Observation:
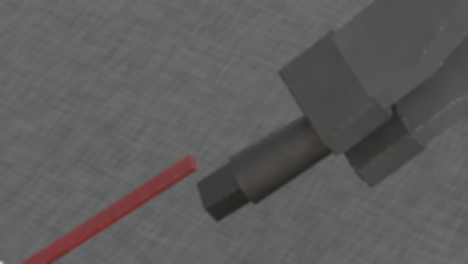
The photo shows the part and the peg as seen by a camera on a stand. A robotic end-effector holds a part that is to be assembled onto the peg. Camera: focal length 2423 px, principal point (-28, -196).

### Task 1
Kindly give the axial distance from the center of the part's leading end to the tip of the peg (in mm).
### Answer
0.2
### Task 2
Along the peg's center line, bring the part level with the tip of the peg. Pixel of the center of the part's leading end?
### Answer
(206, 202)
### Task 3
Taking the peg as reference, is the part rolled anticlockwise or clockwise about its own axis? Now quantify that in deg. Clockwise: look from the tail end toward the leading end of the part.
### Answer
2 degrees anticlockwise
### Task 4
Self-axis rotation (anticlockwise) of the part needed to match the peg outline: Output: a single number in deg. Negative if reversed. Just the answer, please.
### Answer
-2
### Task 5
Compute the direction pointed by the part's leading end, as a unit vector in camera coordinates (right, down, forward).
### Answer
[-0.80, 0.55, 0.25]
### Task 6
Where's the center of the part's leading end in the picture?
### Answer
(206, 202)
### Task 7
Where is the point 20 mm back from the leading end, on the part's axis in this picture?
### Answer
(274, 160)
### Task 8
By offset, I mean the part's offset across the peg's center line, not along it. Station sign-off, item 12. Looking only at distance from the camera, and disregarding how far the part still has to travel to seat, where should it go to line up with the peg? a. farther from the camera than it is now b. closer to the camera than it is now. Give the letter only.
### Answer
a
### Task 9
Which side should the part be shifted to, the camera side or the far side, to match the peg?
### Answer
The far side, 11.7 mm.
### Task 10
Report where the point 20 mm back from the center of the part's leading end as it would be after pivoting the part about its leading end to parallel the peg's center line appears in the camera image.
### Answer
(273, 159)
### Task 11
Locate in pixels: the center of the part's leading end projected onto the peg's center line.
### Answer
(195, 160)
